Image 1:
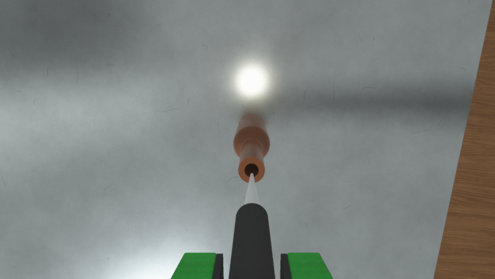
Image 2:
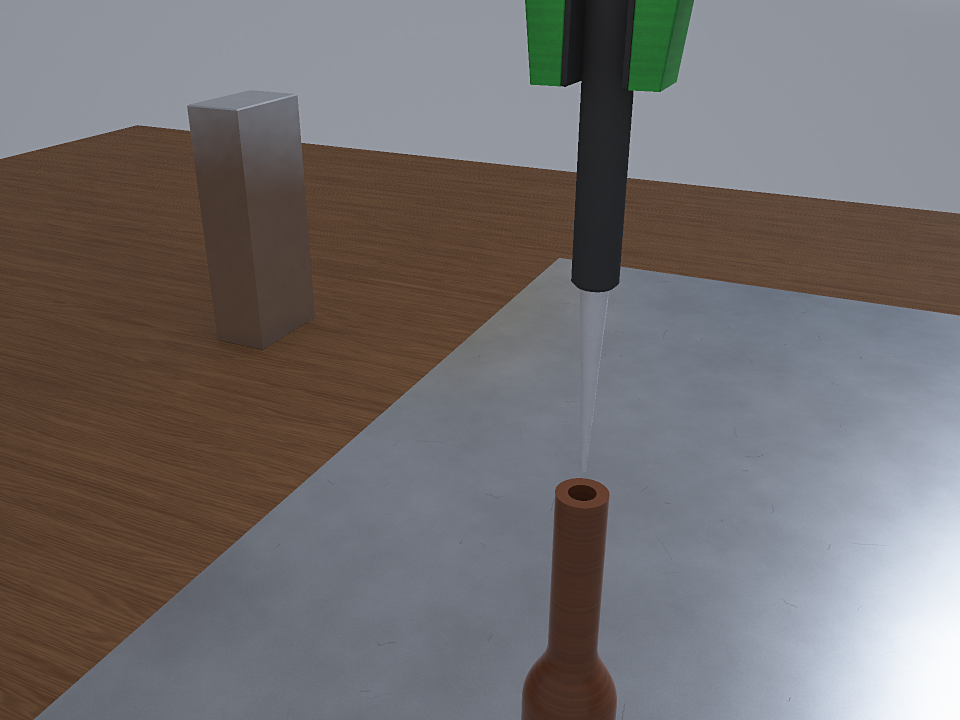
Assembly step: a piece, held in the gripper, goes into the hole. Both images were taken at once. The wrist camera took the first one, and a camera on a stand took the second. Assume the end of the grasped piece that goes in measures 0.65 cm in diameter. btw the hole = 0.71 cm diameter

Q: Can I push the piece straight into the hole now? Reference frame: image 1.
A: Yes. It's lined up and straight, so slide it straight in.
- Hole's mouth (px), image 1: [251, 170]
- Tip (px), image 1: [251, 174]
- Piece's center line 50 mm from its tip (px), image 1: [251, 219]
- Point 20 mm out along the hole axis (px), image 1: [251, 183]
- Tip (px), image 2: [583, 470]
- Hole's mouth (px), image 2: [582, 492]
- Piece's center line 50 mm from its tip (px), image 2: [595, 276]
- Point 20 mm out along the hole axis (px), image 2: [586, 421]
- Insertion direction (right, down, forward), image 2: [0.00, 0.90, 0.43]
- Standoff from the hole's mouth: 6.2 mm
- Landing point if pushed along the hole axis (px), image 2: [581, 492]
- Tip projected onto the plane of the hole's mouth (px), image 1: [251, 170]
